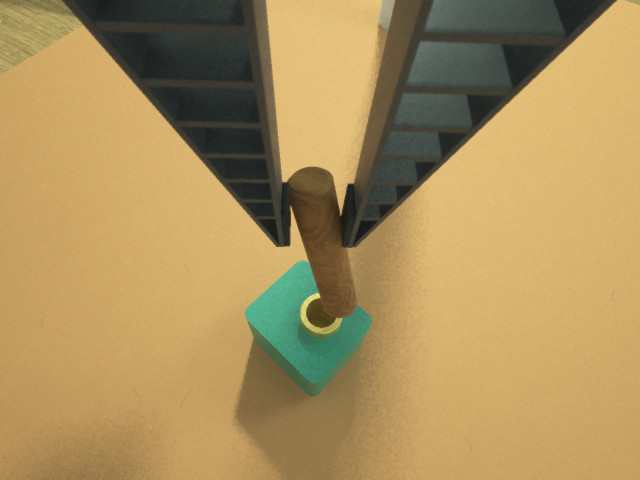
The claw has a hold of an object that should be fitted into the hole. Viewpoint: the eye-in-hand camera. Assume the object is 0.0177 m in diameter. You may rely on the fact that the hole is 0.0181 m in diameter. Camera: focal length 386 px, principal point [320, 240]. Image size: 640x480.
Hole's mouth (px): [321, 312]
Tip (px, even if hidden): [340, 305]
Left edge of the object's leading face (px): [327, 304]
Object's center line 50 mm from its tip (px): [324, 242]
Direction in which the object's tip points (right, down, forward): [0.18, 0.66, 0.73]
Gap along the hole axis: 25.9 mm
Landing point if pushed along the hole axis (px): [336, 321]
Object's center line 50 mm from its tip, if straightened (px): [351, 261]
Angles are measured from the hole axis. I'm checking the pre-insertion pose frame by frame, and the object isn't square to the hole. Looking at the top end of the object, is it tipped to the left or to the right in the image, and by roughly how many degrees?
To the left, about 14°
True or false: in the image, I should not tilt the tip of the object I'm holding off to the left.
False
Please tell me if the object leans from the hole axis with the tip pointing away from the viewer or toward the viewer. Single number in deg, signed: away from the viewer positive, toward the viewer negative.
-9
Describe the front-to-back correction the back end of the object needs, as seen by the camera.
Leaning toward the camera
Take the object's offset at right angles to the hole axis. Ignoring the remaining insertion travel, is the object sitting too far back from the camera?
No.
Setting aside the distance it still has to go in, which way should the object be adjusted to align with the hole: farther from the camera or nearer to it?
Farther
